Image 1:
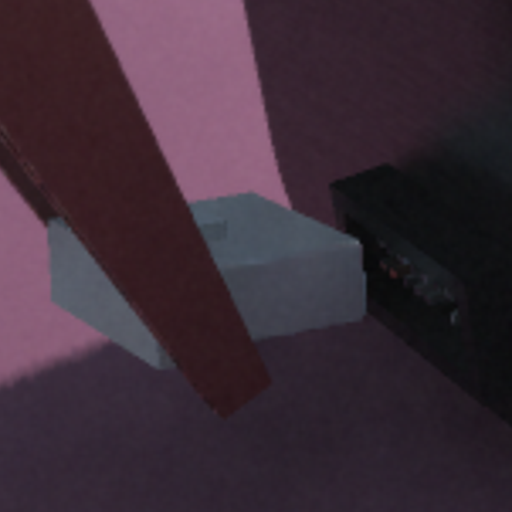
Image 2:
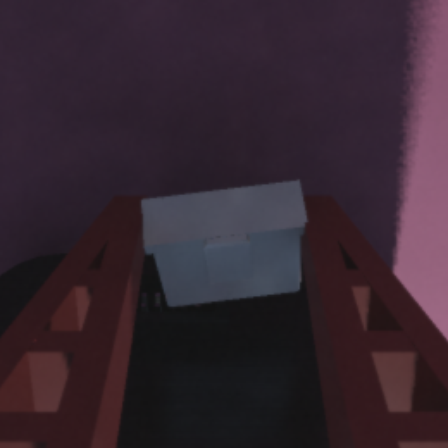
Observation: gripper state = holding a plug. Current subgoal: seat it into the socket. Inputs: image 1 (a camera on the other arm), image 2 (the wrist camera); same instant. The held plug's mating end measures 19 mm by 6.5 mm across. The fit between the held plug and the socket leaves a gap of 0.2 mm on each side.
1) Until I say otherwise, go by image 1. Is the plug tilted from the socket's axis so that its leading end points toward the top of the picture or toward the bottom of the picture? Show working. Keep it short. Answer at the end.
Leading end at (307, 253)
10 mm back along its center line: (194, 273)
If it were straight, that would be at (193, 294)
The difference has a component of 19.1 px toward the top of the picture
At about 12.71 px/mm, that's 19.1 / 12.71 = 1.5 mm
Its tail end leans asin(1.5 / 10) = 9° that way, so its leading end points toward the bottom of the picture
Final answer: down

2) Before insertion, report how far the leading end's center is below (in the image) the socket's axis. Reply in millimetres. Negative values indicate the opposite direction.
-5.4

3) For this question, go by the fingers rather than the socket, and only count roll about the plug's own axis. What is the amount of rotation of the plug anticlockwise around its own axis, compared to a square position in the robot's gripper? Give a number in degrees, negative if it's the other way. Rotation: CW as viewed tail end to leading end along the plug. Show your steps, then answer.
Across its leading end, its midline runs from (306, 214) to (308, 291)
Square in the fingers, that would run from (308, 215) to (306, 290)
So it's rolled about 6° anticlockwise
Final answer: 6

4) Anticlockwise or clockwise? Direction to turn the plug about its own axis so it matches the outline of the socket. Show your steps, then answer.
Across its leading end, its midline runs from (306, 214) to (308, 291)
Matched to the socket, that would run from (307, 215) to (306, 290)
So it's rolled about 5° anticlockwise
Final answer: clockwise

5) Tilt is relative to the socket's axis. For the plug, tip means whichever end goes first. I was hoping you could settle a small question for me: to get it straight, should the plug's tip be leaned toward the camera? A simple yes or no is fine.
Yes

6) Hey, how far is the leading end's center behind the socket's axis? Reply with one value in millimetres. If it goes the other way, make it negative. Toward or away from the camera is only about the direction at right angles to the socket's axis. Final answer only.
10.6
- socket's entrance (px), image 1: (403, 290)
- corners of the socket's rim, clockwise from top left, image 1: (342, 210), (455, 295), (469, 377), (356, 286)
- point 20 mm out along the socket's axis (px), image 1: (163, 382)
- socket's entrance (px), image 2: (150, 293)
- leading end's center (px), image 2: (231, 279)
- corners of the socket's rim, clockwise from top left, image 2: (86, 275), (216, 275), (216, 312), (80, 312)
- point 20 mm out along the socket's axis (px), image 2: (140, 194)
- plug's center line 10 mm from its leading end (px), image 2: (227, 244)
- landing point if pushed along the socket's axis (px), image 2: (231, 292)
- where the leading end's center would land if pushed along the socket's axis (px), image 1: (337, 241)

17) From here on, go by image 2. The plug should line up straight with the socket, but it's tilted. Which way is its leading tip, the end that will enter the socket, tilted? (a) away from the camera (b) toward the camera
a

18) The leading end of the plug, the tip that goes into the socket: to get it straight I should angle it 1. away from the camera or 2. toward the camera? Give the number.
2
